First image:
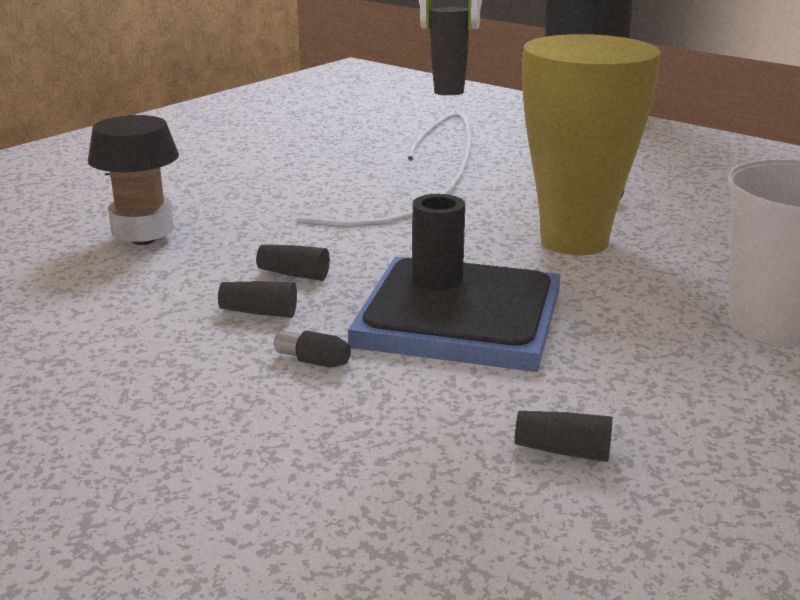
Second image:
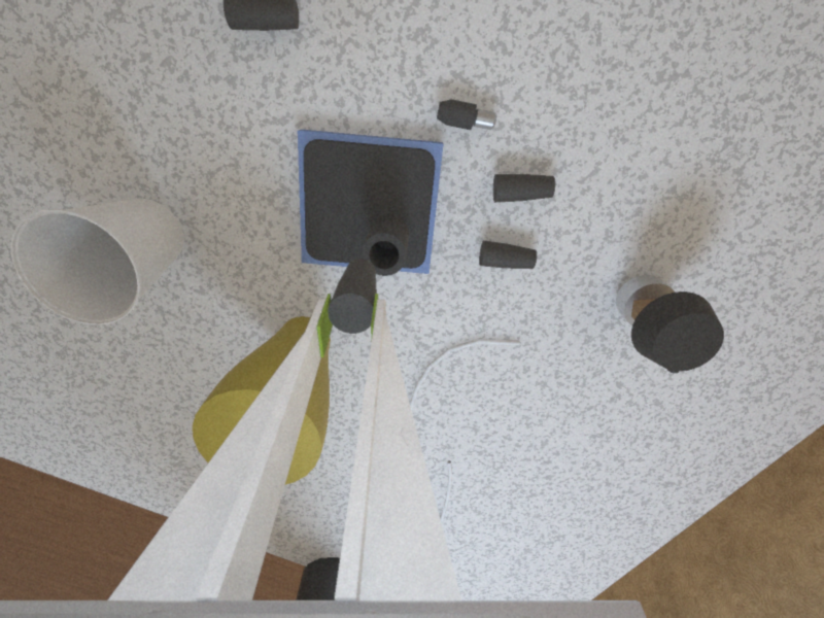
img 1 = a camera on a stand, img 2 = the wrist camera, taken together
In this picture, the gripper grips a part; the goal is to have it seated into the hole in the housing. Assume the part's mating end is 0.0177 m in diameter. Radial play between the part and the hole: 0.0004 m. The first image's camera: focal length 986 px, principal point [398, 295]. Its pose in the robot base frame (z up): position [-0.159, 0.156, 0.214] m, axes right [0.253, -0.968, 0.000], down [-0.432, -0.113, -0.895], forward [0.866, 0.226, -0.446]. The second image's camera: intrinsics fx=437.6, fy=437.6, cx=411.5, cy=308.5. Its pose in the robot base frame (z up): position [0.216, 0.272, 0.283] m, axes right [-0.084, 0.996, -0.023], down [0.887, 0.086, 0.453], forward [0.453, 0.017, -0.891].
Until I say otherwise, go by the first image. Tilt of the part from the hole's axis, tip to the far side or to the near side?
near side

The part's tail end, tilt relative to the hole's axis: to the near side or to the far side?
far side

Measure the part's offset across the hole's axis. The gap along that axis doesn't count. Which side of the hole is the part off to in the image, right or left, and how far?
Right, 3.9 mm

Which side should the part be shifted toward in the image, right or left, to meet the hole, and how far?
Left, 3.9 mm

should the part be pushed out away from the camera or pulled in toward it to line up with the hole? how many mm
pushed out away from the camera, 14.5 mm

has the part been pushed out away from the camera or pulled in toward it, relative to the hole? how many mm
pulled in toward the camera, 14.5 mm

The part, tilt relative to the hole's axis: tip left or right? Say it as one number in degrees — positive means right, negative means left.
+1
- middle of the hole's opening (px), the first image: [438, 203]
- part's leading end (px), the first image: [449, 92]
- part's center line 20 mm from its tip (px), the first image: [449, 50]
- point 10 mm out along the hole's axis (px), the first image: [439, 184]
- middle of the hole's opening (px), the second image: [384, 255]
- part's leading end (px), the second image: [361, 272]
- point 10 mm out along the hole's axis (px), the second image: [382, 261]
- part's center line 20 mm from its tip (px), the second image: [356, 292]
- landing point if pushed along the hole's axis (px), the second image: [374, 233]
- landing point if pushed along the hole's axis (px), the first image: [446, 213]

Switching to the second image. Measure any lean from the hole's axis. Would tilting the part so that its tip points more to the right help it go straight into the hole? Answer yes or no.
yes

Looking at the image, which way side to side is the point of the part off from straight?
Left
